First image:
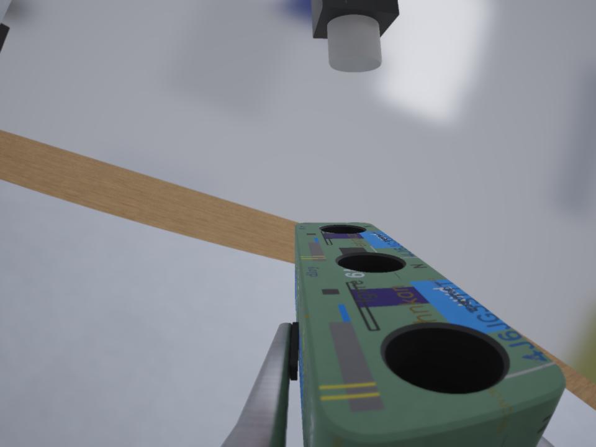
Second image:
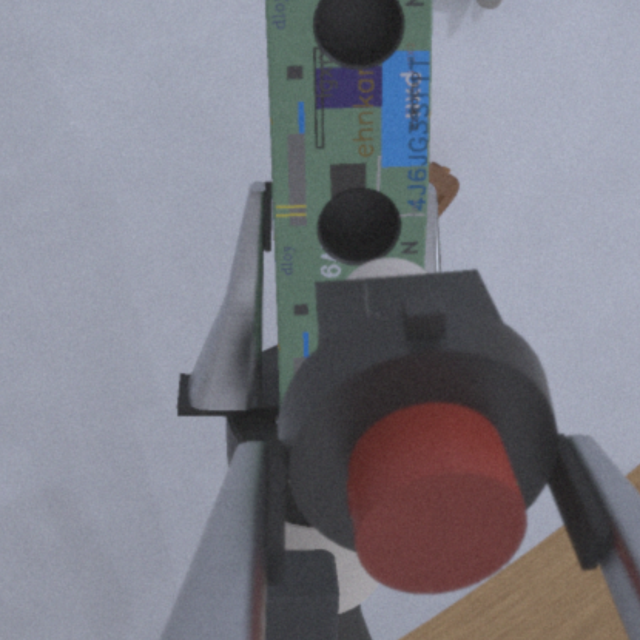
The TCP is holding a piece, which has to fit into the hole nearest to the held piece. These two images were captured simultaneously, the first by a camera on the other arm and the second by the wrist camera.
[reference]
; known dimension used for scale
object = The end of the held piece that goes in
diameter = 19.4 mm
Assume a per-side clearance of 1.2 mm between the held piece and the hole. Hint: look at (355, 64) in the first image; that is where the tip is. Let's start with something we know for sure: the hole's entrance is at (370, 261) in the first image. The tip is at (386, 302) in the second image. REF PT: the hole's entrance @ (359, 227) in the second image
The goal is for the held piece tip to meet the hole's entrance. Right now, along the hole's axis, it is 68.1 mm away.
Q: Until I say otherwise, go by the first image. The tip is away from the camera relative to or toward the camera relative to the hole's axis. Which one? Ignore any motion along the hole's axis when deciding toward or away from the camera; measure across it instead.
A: Away
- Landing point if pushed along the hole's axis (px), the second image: (349, 176)
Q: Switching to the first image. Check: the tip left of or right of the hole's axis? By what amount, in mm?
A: Left, 6.1 mm
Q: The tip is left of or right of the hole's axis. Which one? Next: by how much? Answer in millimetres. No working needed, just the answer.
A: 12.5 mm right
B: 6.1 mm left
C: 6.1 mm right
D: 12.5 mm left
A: B
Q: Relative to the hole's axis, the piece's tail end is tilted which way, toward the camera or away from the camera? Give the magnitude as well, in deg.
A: Away, 1°
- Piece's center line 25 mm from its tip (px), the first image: (351, 6)
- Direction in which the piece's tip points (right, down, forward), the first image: [0.02, 0.99, 0.15]
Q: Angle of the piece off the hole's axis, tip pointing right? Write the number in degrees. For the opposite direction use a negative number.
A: 2
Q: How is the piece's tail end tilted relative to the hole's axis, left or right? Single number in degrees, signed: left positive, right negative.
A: 2
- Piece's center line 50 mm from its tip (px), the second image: (428, 473)
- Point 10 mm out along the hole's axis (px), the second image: (363, 243)
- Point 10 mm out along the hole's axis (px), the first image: (372, 231)
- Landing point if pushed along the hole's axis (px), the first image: (354, 250)
